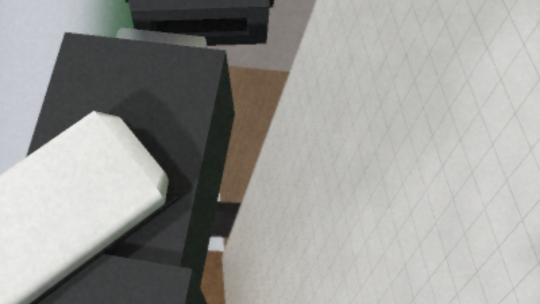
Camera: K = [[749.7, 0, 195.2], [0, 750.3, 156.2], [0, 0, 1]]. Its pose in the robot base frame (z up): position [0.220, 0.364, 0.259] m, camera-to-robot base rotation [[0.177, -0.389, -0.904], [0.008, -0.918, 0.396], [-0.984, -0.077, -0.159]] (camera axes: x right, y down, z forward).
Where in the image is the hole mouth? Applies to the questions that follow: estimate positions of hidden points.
(201, 28)

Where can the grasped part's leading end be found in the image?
(164, 38)

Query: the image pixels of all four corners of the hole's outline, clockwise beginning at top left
(154, 22), (247, 19), (246, 33), (156, 36)

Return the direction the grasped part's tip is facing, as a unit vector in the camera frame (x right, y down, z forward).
[0.20, -0.91, 0.37]

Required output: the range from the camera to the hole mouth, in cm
10.9 cm

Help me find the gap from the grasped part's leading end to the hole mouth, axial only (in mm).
1.4

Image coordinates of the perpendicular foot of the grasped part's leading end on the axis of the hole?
(201, 36)

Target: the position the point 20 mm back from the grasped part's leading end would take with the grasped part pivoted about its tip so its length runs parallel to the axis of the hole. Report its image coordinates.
(163, 167)

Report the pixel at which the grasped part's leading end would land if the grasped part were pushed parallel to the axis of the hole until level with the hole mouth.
(164, 29)

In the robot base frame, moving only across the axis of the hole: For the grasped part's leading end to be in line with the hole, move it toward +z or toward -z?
-z

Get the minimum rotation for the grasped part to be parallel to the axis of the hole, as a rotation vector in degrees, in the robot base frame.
[12, 0, 3]

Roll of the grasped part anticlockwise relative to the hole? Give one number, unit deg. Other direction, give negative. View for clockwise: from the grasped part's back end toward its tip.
4

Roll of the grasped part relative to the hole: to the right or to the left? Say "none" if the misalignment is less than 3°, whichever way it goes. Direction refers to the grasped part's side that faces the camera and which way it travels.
left

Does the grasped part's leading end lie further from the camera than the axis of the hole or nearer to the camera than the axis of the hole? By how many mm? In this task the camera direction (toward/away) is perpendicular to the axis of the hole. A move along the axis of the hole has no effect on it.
0.4 mm further

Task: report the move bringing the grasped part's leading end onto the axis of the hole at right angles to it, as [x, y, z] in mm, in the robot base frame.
[1.2, 0.1, -5.2]

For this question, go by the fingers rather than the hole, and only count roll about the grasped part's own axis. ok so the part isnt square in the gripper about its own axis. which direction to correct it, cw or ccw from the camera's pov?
cw

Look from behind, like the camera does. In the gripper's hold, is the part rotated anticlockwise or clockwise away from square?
It's rotated anticlockwise by 3 degrees.

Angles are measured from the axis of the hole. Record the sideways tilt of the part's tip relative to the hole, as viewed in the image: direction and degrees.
Right, 12°

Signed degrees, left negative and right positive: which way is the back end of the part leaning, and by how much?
-12°

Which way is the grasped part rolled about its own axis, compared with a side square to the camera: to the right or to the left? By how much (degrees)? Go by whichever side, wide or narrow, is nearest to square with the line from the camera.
16° left
